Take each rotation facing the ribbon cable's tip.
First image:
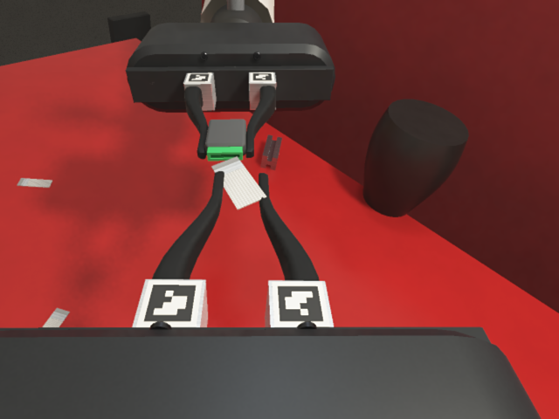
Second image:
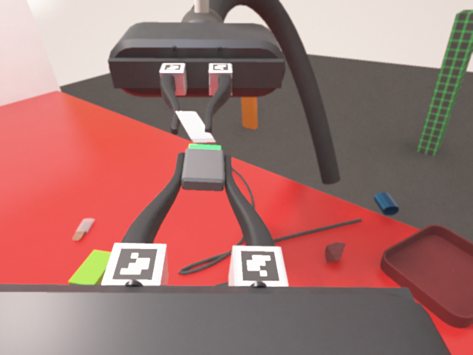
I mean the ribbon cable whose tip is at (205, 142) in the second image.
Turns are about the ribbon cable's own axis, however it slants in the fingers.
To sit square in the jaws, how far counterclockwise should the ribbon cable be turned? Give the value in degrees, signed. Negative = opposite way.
+15
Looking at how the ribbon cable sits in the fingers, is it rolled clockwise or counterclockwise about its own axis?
clockwise
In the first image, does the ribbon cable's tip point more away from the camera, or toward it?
away
